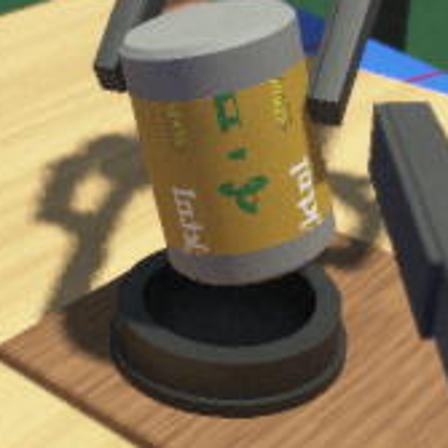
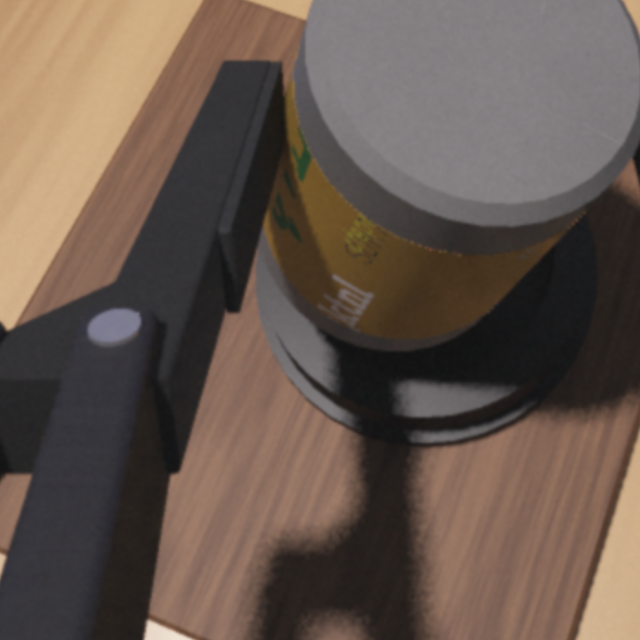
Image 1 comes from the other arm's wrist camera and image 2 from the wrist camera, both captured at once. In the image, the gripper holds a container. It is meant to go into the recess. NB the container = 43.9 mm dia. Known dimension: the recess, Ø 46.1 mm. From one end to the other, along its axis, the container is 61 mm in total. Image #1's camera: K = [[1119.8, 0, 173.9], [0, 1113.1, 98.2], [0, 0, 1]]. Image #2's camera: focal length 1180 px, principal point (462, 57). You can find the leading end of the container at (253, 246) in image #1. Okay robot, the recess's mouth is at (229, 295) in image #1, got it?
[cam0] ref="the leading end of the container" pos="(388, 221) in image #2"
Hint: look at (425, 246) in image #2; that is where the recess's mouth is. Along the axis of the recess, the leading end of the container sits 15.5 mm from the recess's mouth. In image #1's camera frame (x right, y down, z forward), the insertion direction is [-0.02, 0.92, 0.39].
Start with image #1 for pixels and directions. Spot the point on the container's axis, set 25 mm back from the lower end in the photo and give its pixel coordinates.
(234, 158)
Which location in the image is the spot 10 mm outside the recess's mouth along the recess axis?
(230, 263)
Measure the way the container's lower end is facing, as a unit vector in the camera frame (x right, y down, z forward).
[0.21, 0.93, 0.30]
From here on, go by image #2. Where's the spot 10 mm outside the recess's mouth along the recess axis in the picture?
(423, 225)
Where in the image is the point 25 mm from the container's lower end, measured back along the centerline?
(422, 163)
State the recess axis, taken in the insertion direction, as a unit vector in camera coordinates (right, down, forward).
[0.00, 0.49, 0.87]
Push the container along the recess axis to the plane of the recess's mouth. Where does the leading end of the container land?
(393, 253)
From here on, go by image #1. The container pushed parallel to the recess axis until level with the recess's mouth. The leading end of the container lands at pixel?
(251, 296)
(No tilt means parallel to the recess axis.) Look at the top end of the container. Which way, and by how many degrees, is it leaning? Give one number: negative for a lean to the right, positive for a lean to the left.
+14°
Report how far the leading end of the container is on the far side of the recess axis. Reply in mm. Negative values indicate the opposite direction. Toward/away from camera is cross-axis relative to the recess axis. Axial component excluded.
-0.1
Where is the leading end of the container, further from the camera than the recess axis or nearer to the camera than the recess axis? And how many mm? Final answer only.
0.1 mm nearer
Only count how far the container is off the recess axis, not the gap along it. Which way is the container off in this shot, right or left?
It's off to the right.
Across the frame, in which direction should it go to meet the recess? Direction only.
left
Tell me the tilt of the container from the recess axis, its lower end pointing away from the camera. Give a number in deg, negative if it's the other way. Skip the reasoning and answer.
-5
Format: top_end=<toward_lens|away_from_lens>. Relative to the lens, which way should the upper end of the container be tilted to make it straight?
top_end=toward_lens
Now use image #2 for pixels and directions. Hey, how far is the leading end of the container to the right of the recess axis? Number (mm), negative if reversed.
-5.7
